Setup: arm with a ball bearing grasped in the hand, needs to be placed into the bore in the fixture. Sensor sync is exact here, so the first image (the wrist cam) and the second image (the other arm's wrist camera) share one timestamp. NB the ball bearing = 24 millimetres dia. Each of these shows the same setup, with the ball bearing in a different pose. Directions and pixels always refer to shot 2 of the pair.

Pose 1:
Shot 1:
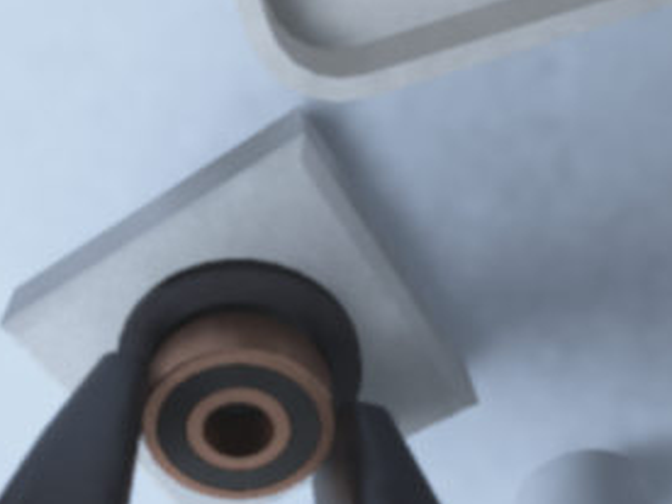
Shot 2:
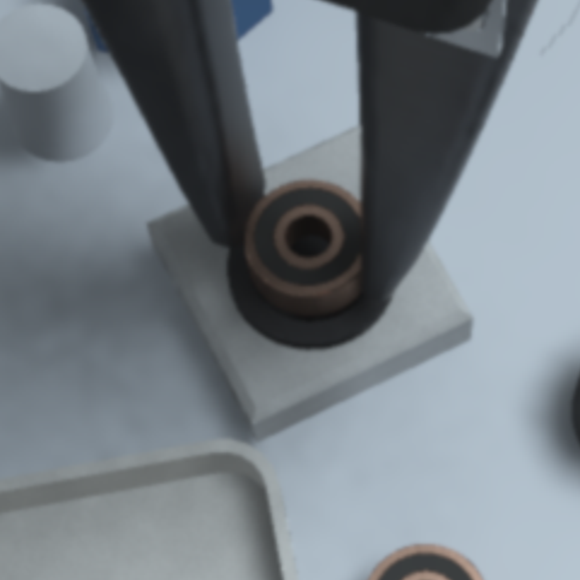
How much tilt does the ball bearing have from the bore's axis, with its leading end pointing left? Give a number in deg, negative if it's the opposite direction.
0.0
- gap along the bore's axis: 2.5 mm

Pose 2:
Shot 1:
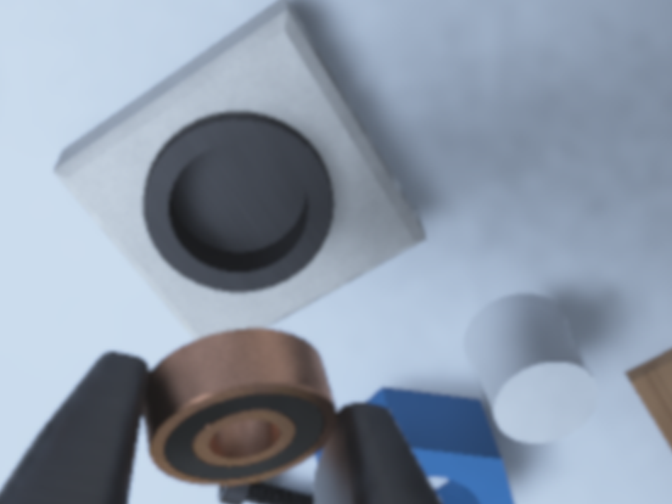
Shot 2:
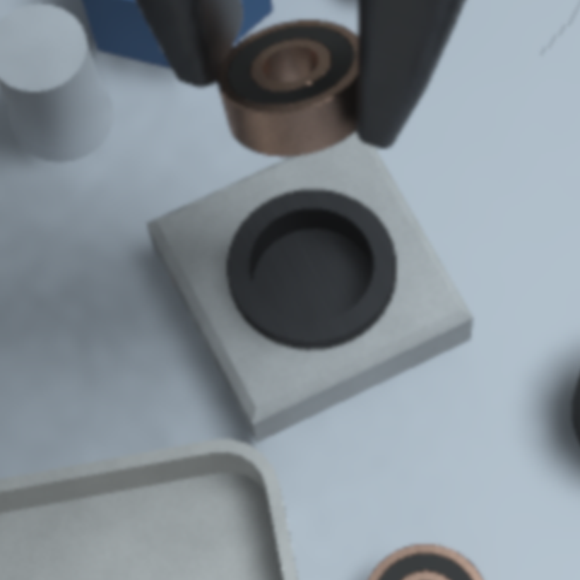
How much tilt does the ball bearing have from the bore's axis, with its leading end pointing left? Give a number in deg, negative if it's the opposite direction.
-6.3
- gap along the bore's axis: 47.9 mm

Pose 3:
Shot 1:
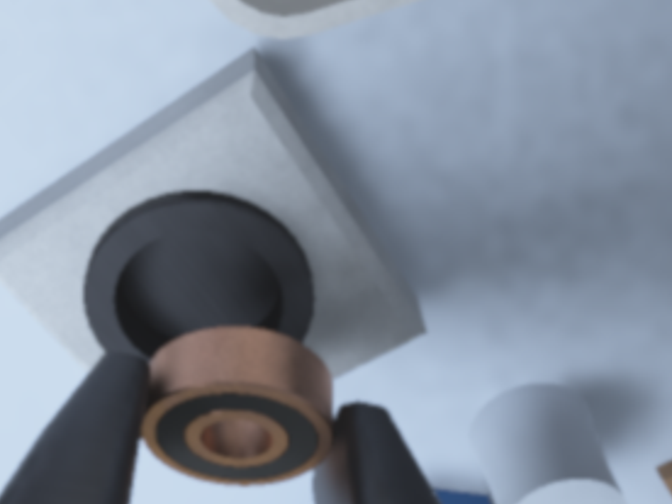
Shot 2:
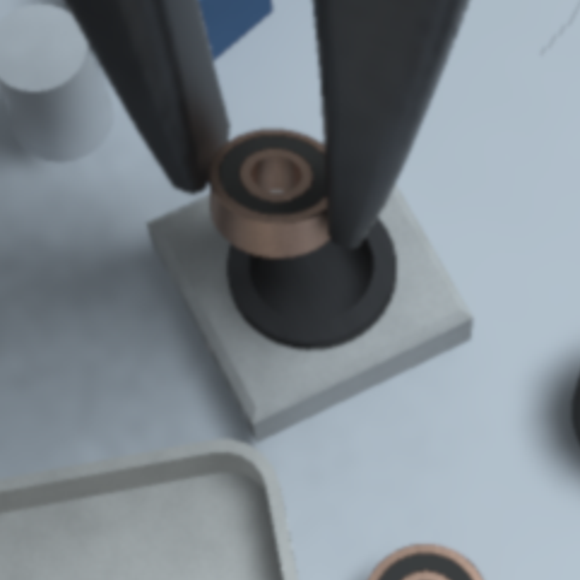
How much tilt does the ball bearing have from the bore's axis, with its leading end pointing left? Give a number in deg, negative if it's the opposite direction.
6.6
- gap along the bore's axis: 16.1 mm

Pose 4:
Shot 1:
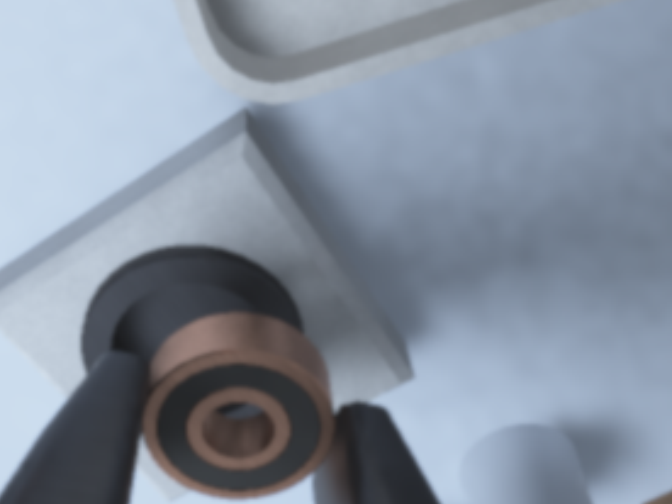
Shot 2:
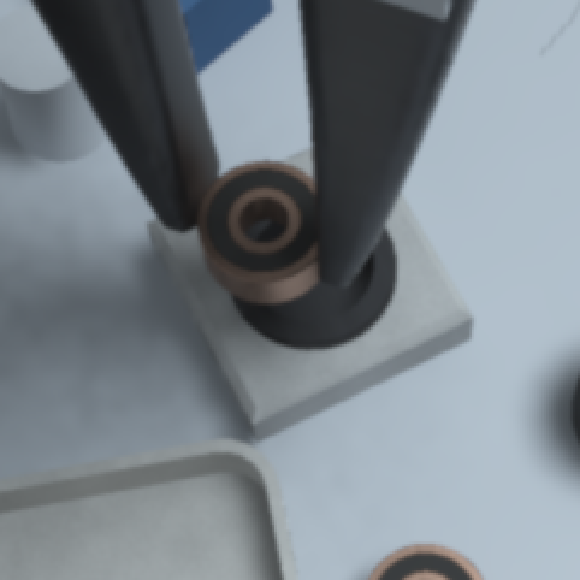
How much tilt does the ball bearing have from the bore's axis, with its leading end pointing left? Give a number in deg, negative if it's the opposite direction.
0.0
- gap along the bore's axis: 14.5 mm

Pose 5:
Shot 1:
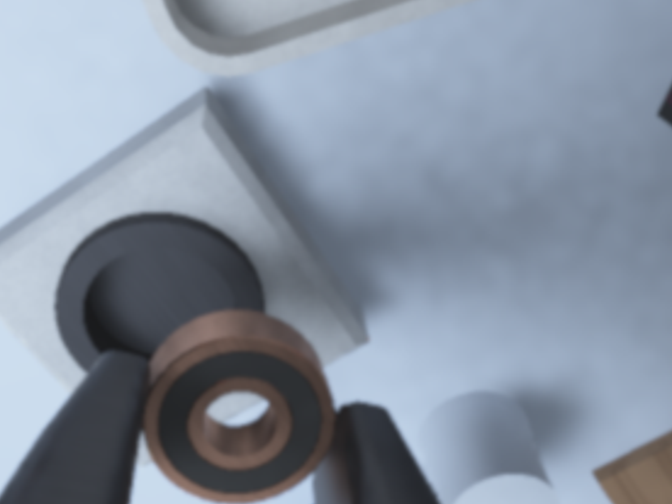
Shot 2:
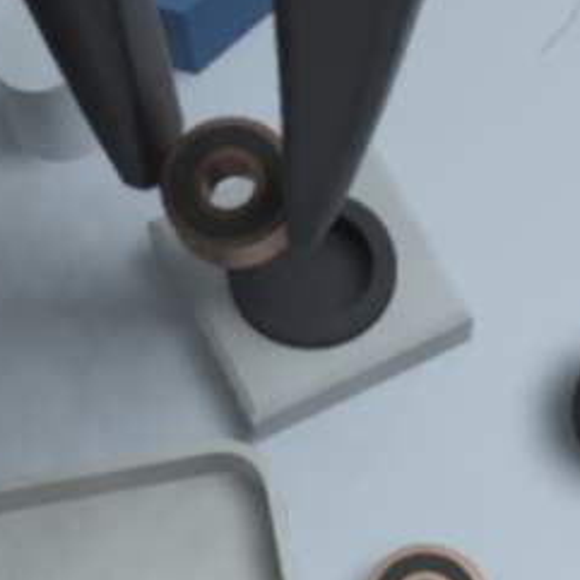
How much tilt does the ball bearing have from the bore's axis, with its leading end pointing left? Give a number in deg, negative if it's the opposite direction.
-4.9
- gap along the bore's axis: 25.3 mm
